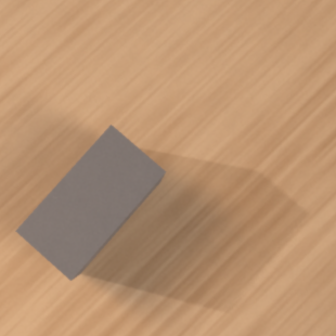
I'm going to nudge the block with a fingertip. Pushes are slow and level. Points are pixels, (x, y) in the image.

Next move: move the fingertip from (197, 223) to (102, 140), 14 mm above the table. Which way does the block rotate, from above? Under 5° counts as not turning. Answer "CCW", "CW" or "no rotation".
CCW
